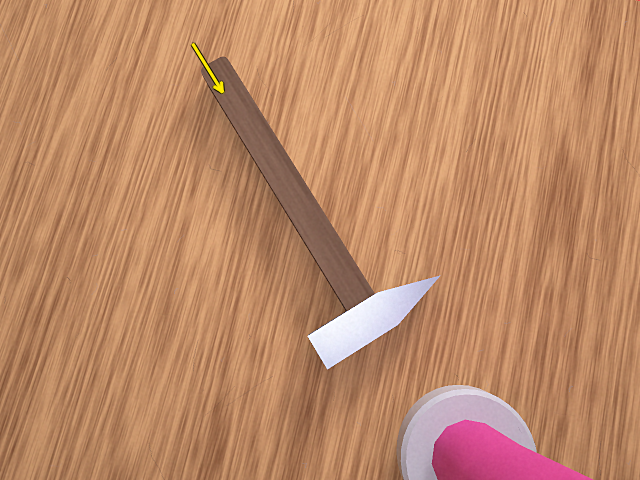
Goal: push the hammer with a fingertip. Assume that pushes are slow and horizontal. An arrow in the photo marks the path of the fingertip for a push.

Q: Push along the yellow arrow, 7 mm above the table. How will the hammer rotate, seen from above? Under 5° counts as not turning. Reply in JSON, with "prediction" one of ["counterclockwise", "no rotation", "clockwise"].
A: {"prediction": "no rotation"}
